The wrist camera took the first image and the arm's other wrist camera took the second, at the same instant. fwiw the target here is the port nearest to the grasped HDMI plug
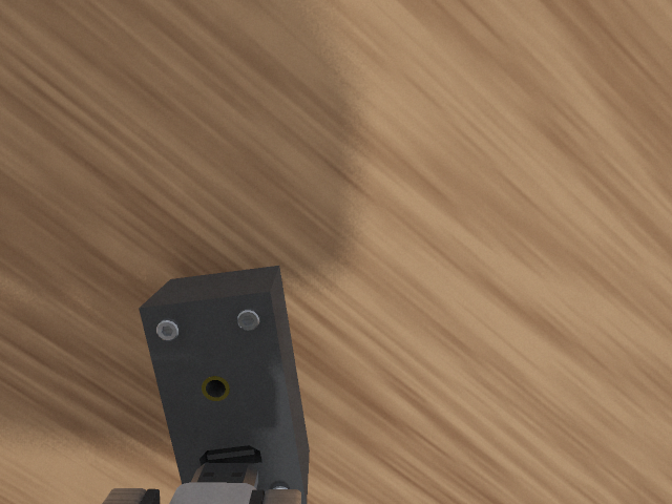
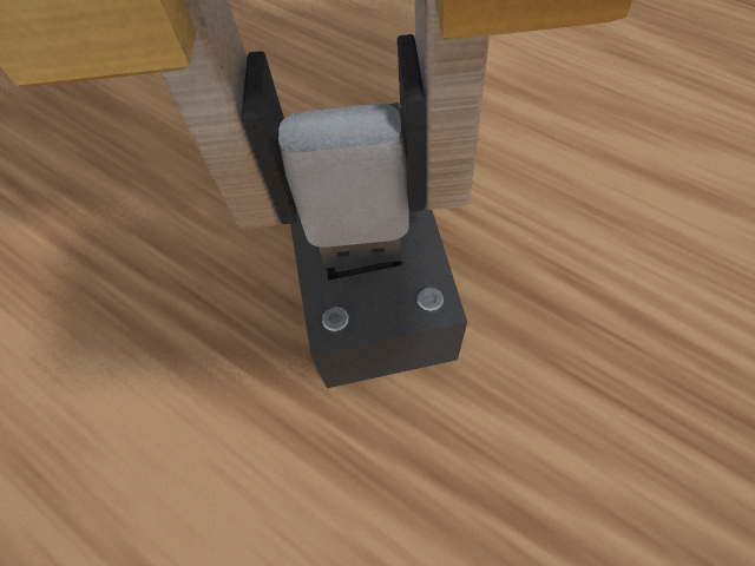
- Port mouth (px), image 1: (230, 457)
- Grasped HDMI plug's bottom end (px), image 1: (227, 471)
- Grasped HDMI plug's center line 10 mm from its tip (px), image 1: (216, 502)
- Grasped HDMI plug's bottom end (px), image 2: (362, 255)
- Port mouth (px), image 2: (363, 261)
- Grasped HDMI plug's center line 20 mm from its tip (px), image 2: (349, 181)
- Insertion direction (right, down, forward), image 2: [0.05, 0.46, 0.89]
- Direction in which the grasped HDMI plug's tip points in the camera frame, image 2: [0.08, 0.51, 0.86]
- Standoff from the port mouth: 4 mm
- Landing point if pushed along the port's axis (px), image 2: (364, 265)
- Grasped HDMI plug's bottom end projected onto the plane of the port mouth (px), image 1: (230, 459)
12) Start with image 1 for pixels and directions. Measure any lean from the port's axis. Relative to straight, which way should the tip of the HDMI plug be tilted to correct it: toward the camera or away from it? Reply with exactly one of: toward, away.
toward
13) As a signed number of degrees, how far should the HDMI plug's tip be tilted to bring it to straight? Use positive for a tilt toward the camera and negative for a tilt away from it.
+3°
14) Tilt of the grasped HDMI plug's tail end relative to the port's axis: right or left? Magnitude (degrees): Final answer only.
2 deg left
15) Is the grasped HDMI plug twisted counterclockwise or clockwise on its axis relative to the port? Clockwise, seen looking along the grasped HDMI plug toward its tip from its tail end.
Clockwise
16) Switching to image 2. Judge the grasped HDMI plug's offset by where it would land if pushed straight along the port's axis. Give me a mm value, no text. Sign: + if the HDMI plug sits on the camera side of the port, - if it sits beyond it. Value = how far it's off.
1
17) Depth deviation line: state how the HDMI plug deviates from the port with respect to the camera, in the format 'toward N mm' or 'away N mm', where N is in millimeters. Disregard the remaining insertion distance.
toward 1 mm
